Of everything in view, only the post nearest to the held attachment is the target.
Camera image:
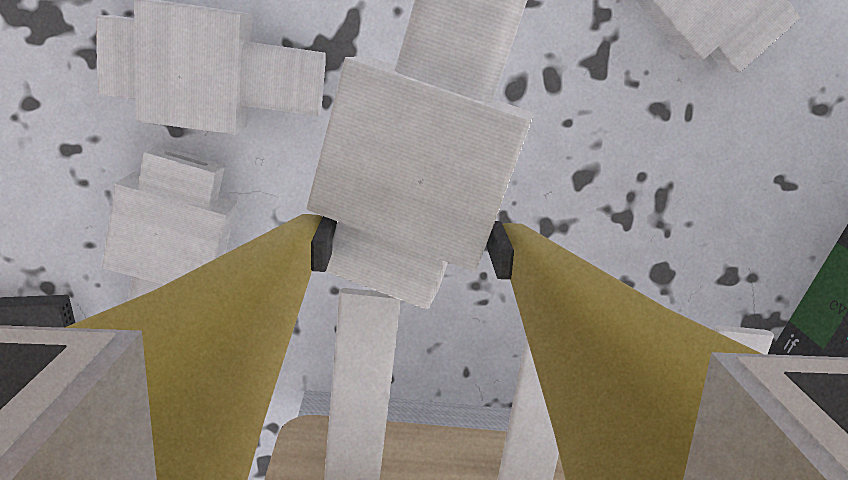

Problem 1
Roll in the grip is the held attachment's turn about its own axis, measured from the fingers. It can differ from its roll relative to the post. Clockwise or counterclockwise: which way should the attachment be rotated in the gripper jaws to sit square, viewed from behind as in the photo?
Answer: Counterclockwise
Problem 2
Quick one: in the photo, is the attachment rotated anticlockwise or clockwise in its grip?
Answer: It's rotated clockwise in its grip.
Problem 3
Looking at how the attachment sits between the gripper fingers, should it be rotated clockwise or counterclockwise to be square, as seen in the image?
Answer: Counterclockwise
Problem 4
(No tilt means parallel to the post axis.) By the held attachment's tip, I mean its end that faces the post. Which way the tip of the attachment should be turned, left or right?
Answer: It should be turned to the right.
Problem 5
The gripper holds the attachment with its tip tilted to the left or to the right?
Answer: The tip is tilted to the left.
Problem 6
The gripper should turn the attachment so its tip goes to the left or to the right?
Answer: So the tip goes to the right.
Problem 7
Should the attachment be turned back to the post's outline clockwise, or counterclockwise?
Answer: counterclockwise
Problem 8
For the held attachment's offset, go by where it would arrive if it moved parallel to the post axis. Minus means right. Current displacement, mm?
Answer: -1.8 mm
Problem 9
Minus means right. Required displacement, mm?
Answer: 1.8 mm
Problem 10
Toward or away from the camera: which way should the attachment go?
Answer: Away from the camera
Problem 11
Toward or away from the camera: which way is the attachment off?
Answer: Toward the camera
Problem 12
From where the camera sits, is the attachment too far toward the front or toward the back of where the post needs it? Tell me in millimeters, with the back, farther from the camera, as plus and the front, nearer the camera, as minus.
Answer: -3.7 mm
